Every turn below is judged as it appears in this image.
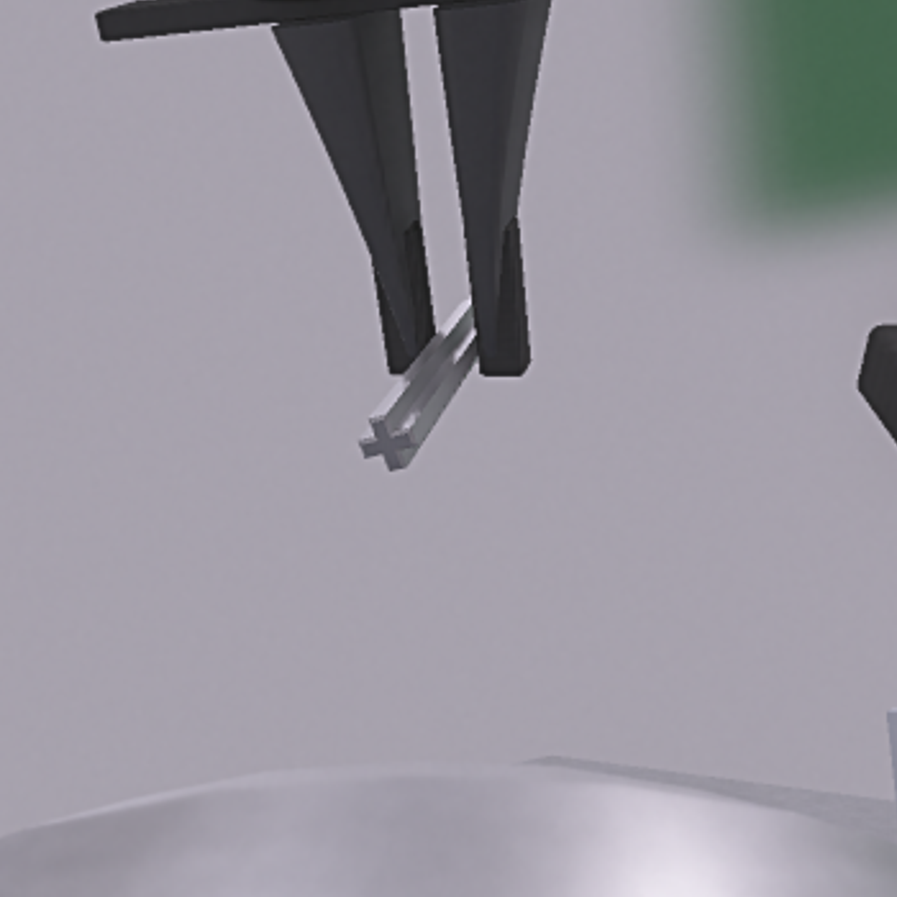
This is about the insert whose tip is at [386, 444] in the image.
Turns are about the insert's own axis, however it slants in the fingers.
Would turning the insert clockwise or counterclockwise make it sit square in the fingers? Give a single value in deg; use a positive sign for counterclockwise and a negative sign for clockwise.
-14.7
